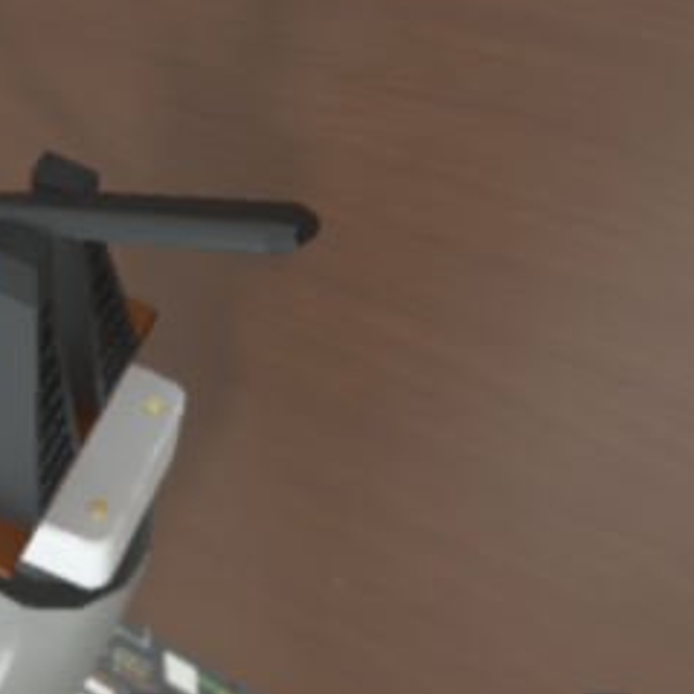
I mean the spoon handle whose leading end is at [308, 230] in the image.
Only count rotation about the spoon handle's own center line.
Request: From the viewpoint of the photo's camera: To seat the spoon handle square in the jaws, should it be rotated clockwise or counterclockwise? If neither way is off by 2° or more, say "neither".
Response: Counterclockwise

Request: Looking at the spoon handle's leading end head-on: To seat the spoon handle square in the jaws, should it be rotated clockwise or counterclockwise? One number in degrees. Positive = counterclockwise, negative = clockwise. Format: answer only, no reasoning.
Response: 26

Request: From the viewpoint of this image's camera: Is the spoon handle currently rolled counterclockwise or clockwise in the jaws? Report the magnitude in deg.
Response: Clockwise, 26°

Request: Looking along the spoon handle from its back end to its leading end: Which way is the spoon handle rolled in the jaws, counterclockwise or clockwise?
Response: Counterclockwise
